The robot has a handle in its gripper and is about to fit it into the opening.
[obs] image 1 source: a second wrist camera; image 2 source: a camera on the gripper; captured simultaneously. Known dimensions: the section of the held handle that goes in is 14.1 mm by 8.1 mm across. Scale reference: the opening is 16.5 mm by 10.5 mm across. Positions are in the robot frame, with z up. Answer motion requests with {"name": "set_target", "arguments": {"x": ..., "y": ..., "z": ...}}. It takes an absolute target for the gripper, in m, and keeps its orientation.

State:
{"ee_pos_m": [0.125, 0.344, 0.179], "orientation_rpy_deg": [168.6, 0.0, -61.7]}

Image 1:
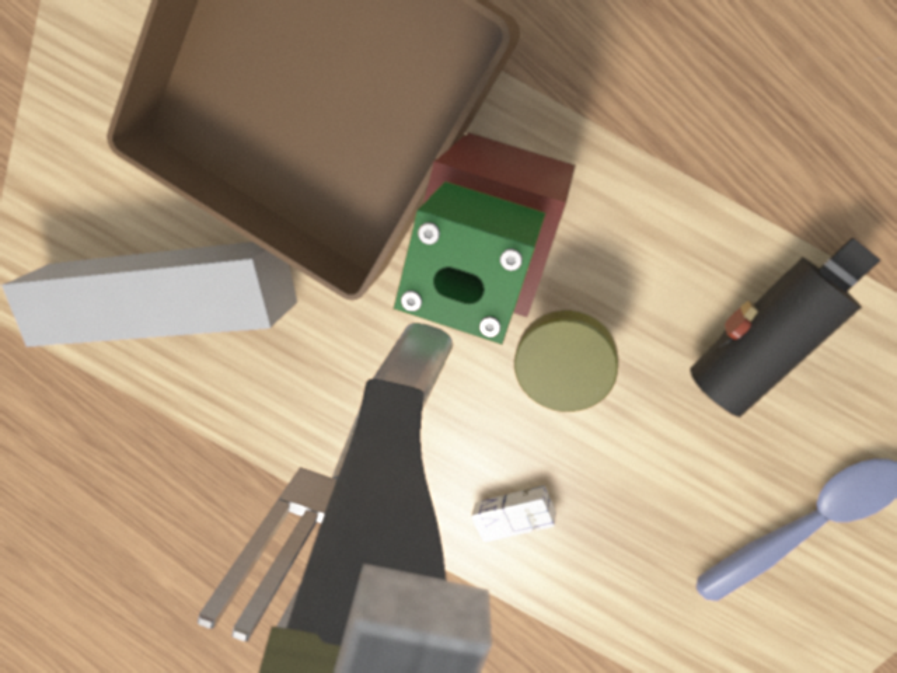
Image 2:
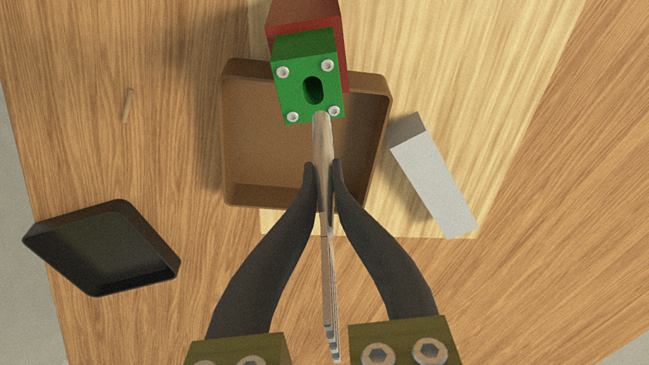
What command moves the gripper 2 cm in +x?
{"name": "set_target", "arguments": {"x": 0.145, "y": 0.344, "z": 0.179}}

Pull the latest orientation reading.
[168.6, 0.0, -61.7]
